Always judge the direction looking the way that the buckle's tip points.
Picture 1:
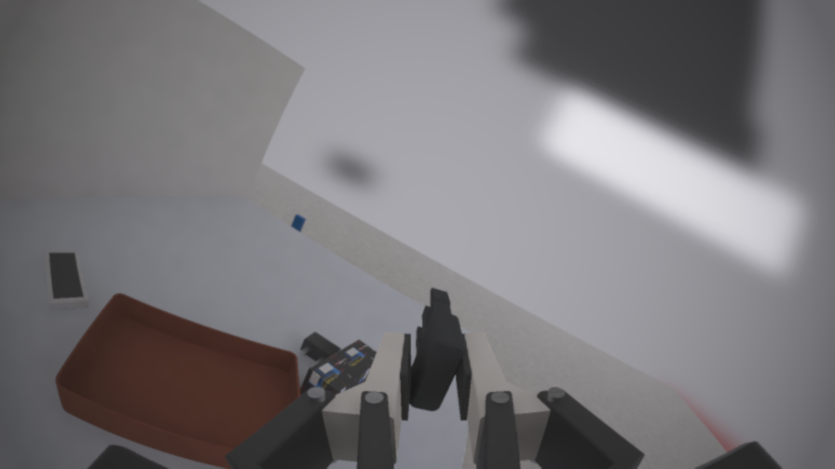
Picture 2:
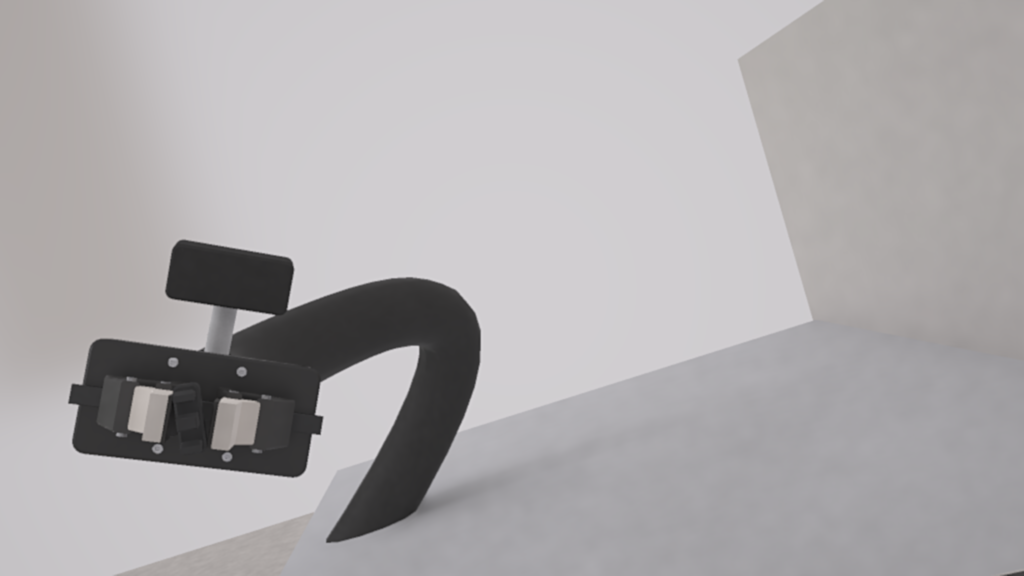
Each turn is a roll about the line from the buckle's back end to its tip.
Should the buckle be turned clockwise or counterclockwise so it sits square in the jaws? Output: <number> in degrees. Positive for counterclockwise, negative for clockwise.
17
